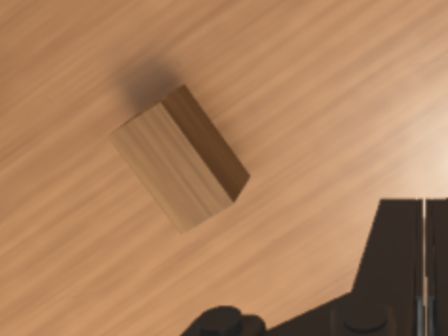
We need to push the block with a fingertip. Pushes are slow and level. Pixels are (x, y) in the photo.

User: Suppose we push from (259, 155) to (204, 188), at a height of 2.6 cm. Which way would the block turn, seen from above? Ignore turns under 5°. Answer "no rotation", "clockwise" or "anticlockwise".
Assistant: clockwise
